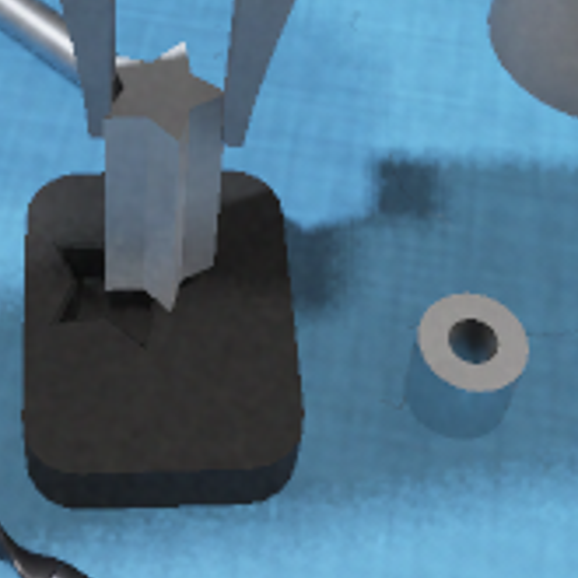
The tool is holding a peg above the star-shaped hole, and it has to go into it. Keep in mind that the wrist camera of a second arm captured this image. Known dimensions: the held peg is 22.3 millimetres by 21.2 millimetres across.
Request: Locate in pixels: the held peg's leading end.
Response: [155, 262]

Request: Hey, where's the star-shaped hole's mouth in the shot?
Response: [118, 279]

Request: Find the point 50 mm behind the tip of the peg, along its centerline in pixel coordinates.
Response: [160, 112]

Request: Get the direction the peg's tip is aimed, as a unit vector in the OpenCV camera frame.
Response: [-0.03, 0.66, 0.75]

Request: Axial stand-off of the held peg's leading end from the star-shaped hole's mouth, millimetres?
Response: 1 mm

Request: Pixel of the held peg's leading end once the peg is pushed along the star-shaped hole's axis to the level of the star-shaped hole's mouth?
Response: [155, 265]

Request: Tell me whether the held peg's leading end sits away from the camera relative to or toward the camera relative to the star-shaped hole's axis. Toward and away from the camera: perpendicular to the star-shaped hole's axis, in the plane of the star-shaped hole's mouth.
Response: away

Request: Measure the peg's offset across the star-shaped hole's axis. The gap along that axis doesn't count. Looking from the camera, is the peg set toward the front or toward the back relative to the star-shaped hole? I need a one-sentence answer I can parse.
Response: It is set toward the back.

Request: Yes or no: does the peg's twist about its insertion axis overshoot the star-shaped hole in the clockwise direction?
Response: Yes

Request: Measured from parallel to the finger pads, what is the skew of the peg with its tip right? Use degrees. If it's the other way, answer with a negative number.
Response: 1
